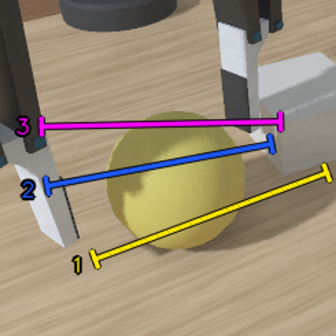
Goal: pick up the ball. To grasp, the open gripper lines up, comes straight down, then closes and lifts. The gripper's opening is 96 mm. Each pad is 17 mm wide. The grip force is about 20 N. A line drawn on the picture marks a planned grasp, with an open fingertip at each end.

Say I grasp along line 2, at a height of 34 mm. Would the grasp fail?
No.
